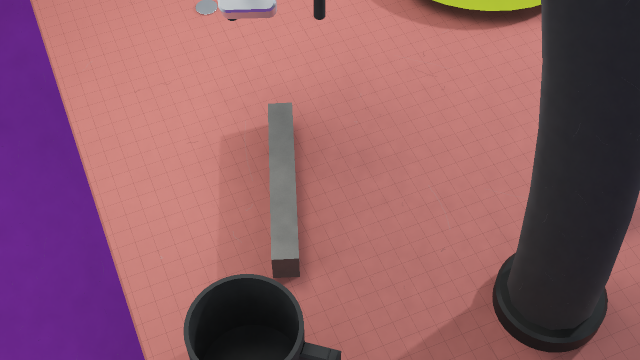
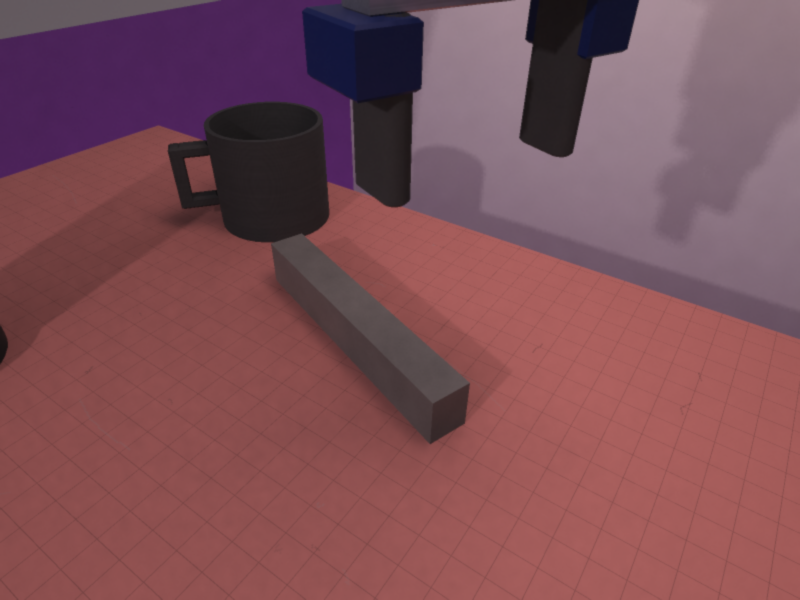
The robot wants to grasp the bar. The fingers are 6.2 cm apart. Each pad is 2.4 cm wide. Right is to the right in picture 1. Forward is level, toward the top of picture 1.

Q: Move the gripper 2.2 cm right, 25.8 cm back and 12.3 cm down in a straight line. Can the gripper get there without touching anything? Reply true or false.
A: false
